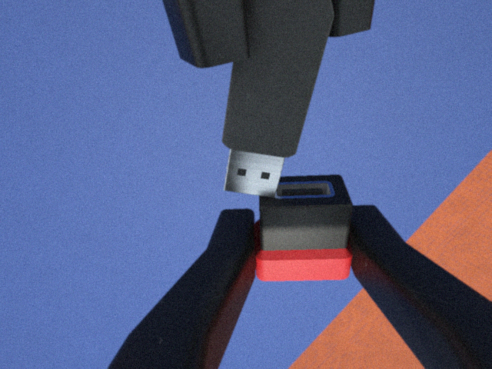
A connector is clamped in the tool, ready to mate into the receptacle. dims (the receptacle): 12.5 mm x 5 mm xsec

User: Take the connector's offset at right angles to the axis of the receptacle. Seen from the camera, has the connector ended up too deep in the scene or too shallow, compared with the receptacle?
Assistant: Too shallow
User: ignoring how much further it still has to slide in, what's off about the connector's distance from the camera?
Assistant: it's too close
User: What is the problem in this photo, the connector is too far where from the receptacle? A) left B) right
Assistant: A
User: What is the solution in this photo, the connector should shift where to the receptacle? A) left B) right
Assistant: B
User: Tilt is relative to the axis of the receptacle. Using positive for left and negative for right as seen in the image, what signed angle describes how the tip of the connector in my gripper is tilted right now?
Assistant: 12°
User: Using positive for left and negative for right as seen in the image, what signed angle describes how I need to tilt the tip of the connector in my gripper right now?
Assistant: -12°
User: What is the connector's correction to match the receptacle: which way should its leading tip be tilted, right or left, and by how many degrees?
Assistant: Right, 12 degrees
